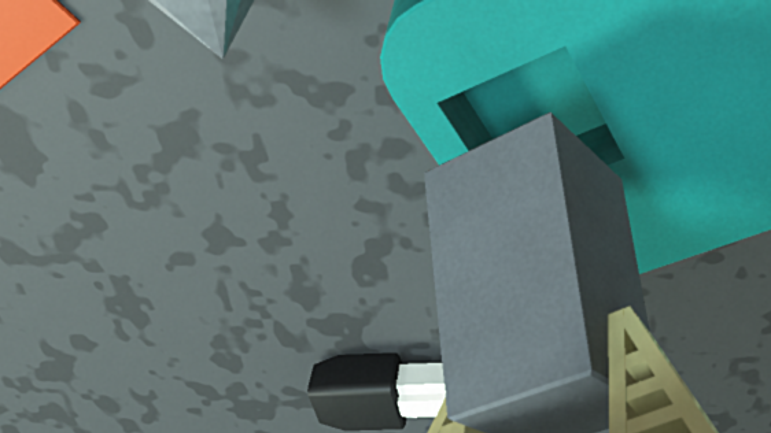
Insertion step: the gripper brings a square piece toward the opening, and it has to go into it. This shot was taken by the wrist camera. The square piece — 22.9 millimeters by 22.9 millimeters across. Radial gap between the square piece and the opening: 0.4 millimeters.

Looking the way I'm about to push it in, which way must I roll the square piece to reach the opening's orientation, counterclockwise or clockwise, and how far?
Clockwise, 5°.
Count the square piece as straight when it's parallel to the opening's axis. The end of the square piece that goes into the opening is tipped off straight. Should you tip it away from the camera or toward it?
away
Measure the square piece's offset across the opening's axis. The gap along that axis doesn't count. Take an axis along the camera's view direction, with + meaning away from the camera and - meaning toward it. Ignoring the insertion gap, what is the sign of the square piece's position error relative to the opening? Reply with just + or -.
-
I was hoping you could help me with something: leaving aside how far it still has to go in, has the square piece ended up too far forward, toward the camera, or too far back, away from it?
forward
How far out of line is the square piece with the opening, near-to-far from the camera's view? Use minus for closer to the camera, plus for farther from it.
-1.3 mm
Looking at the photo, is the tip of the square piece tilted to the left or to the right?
To the left.
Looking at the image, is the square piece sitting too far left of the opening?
Yes
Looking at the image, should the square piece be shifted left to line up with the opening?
No
